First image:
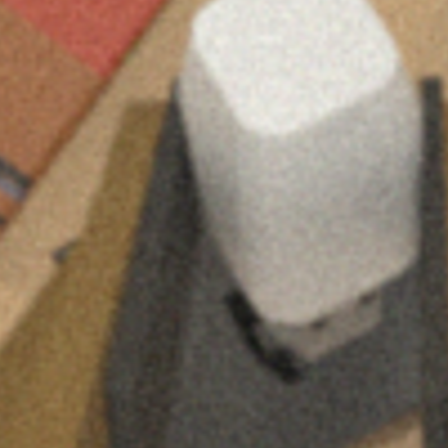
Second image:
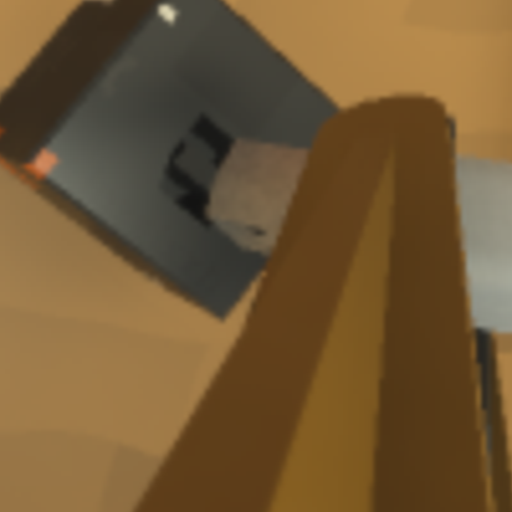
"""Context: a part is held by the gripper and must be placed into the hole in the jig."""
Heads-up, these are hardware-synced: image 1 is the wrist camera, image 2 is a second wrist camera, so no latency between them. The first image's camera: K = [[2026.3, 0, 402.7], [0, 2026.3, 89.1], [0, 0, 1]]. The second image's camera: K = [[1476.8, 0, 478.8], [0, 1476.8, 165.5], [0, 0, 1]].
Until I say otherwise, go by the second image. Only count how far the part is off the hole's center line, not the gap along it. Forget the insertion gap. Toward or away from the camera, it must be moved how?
Toward the camera
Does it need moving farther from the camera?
No.
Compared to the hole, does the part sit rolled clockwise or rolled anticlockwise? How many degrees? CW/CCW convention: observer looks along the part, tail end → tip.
Anticlockwise, 2.4°
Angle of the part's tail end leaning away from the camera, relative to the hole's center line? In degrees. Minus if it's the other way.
+20.5
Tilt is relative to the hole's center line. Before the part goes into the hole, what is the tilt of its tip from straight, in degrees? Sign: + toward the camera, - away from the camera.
+20.5°
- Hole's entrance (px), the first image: (298, 317)
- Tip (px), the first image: (319, 299)
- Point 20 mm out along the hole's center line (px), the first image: (227, 304)
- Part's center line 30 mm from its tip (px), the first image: (299, 92)
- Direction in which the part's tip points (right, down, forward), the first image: [0.00, 0.47, 0.88]
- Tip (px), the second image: (241, 196)
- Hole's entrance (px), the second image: (209, 175)
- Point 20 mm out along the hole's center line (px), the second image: (306, 209)
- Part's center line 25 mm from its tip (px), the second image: (465, 240)
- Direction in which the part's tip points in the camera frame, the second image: [-0.80, -0.13, 0.58]
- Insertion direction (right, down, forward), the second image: [-0.53, -0.13, 0.84]
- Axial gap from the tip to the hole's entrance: 3 mm
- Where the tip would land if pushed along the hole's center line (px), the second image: (228, 191)
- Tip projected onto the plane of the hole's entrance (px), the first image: (327, 301)
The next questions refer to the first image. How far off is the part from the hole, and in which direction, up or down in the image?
1 mm up
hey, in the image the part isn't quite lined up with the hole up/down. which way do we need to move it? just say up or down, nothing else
down
